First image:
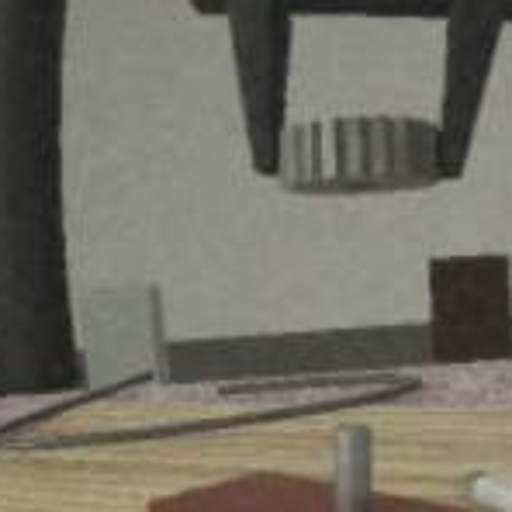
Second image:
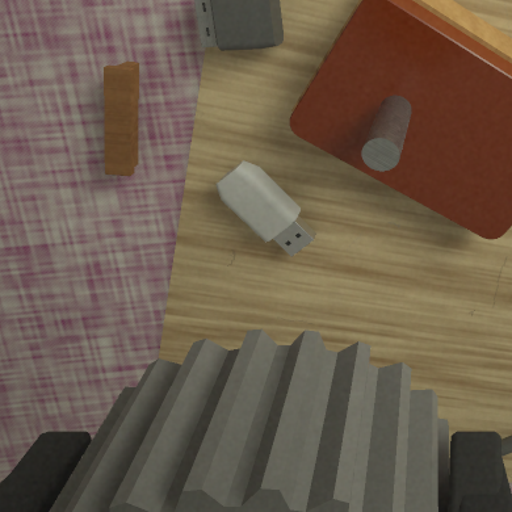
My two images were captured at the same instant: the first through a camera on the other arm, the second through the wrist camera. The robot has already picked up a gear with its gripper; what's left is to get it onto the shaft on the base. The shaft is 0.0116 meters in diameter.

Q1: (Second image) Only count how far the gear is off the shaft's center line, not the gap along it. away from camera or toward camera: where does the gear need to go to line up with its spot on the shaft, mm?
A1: toward camera, 3.2 mm
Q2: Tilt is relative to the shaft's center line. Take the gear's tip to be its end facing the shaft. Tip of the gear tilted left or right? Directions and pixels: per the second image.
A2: Left
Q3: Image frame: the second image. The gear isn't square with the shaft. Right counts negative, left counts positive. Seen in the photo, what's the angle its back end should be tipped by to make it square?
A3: 4°
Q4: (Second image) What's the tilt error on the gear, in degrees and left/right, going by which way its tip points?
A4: 4° left
